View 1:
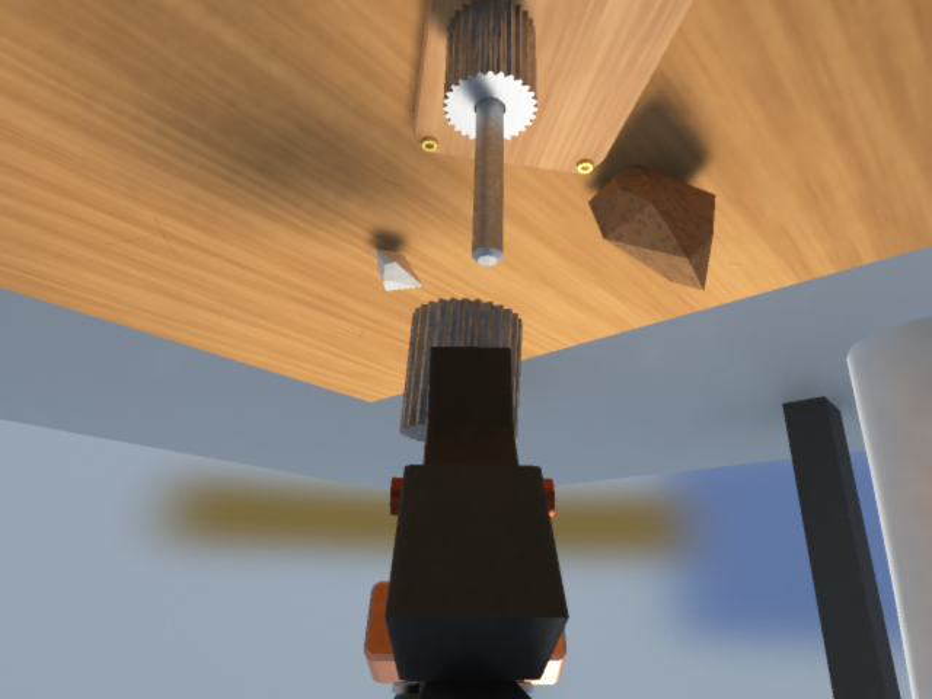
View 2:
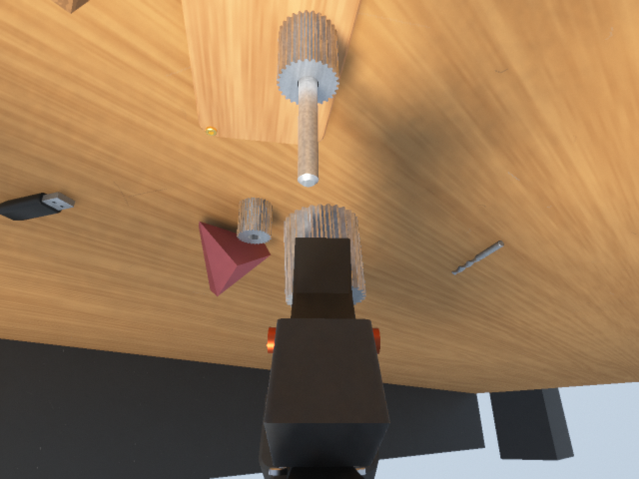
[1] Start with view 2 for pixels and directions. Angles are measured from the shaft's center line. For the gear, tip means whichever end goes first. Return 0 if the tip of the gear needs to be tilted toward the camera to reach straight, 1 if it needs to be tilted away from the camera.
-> 0
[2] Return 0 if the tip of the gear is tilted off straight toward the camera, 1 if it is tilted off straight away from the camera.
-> 1
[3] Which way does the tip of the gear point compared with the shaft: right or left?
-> Left
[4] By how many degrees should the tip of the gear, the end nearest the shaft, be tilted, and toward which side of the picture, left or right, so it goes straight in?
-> 3° to the right
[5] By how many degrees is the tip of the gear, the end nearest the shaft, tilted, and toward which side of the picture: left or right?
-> 3° to the left
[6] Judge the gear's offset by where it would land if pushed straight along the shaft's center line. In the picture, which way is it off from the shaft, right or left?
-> right
